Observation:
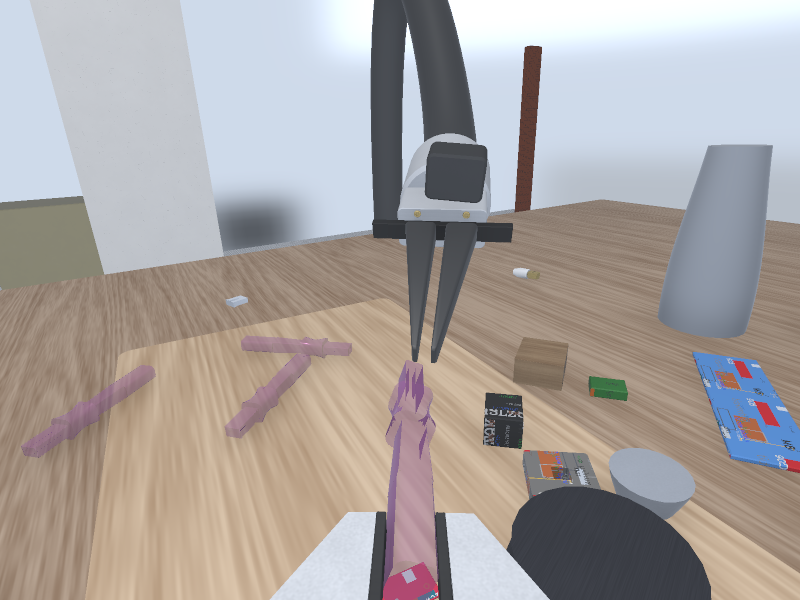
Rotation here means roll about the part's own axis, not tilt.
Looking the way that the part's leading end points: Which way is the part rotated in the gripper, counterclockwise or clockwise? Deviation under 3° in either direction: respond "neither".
clockwise
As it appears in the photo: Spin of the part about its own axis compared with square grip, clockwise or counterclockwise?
clockwise
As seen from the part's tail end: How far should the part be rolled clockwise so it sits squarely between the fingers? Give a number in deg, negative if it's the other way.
-19
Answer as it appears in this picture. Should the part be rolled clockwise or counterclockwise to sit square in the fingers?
counterclockwise
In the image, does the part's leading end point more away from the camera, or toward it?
away
